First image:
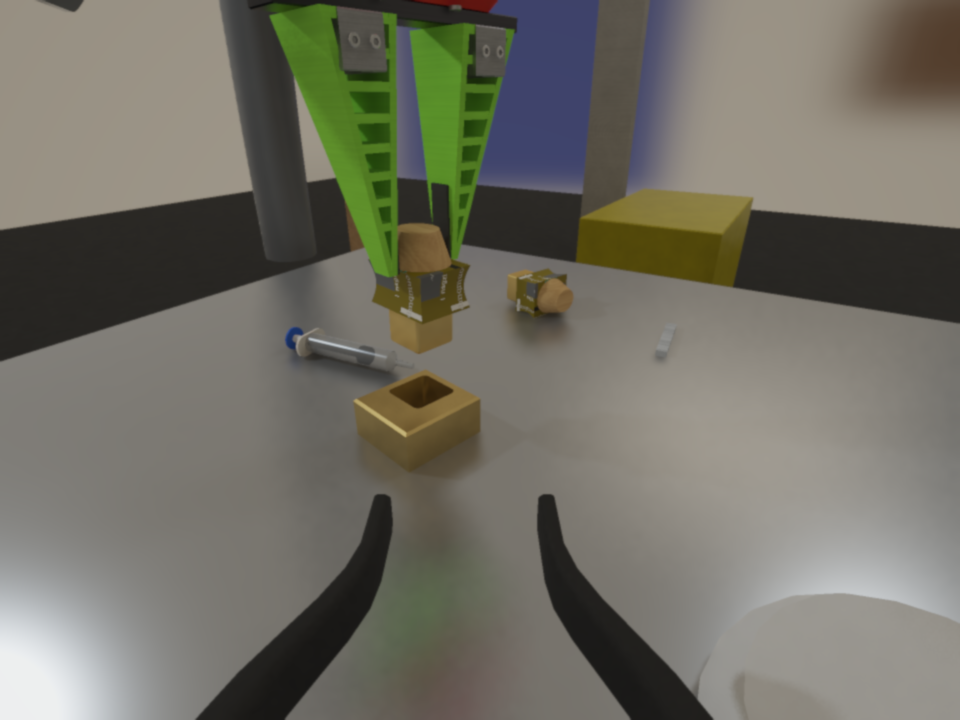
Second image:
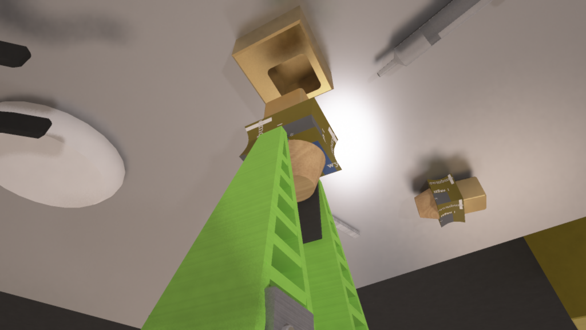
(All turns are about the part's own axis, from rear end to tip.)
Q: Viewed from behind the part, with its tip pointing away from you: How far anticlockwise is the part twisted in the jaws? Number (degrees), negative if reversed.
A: 0
